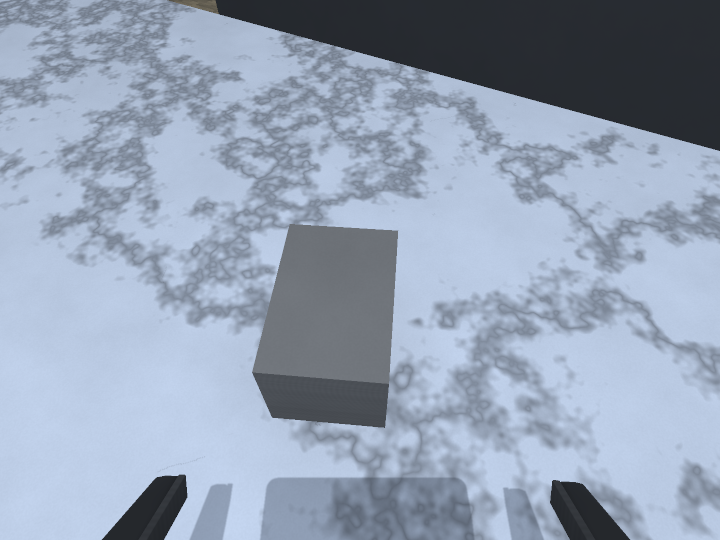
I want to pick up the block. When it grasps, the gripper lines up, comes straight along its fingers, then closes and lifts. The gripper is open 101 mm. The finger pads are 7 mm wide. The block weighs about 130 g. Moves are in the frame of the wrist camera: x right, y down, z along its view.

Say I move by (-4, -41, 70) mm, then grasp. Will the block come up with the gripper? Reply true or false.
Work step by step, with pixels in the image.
Open fingertips: (238, 314) and (475, 316)
Their height above the table: 23 mm
Way in: clear.
The fingers overlap it by 36 mm from their tips.
Width at the pads: 47 mm
Once gripped, the pads press on it head-on.
Weight: about 130 g
Center of mass: (336, 322)
The pads can hold that.
Answer: true
